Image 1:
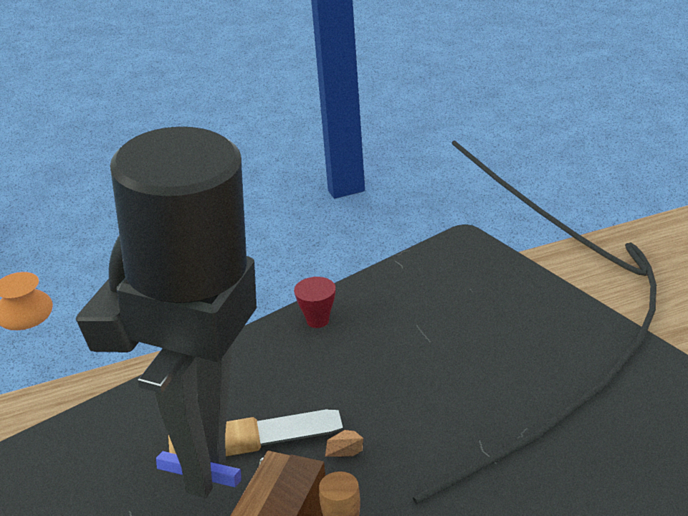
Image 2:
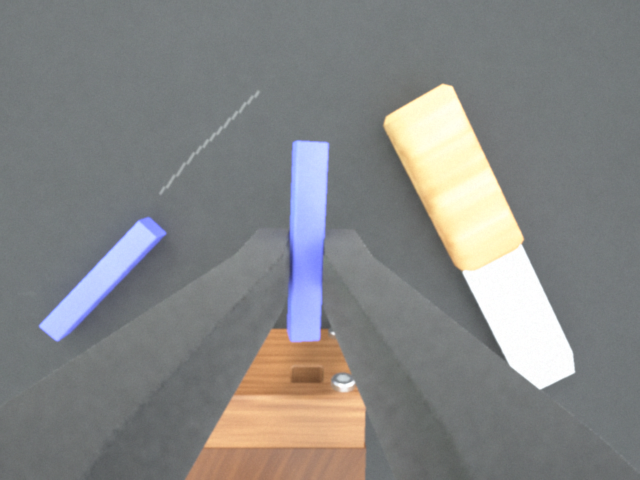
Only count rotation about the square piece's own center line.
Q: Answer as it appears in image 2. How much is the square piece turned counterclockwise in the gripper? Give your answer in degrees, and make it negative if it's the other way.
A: 10.8

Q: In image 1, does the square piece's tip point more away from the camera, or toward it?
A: toward
